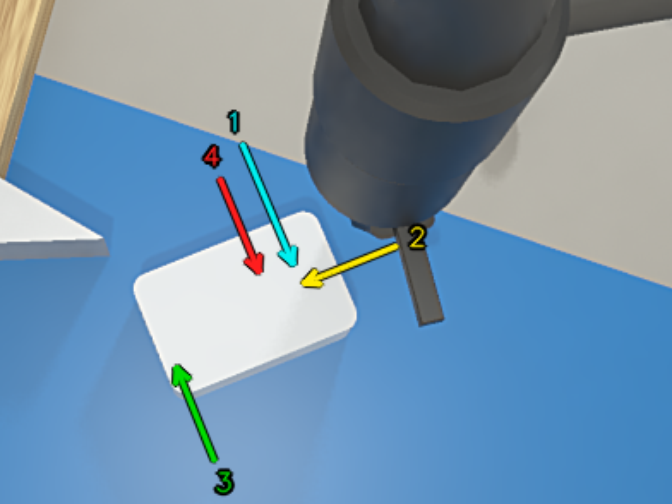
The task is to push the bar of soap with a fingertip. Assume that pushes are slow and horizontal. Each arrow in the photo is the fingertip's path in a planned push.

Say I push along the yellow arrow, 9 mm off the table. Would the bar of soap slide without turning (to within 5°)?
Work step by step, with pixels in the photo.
The push goes from (395, 246) to (304, 282).
In the photo, it goes mostly left.
The center of mass is at (244, 307).
The push's line passes through the center of mass.
Pushing left, through the center of mass, slides it with almost no turn.
Answer: Yes.
